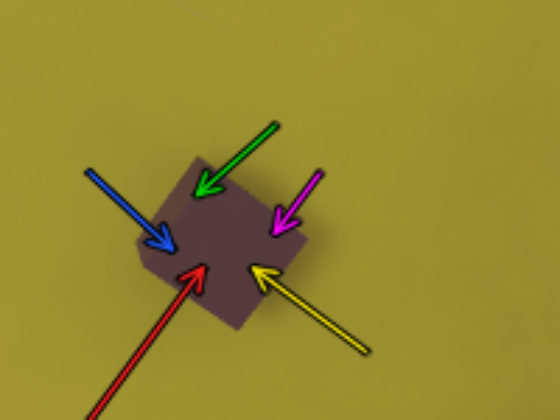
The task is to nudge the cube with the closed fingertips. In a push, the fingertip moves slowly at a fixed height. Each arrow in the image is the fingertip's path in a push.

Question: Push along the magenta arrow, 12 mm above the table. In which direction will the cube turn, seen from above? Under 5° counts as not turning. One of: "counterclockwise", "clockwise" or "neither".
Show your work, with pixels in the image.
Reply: The push goes from [319, 173] to [275, 232].
In the image, it goes mostly down.
The center of mass is at [217, 239].
The push's line passes right of the center of mass.
Pushing down, right of the center of mass, turns it clockwise.
Answer: clockwise
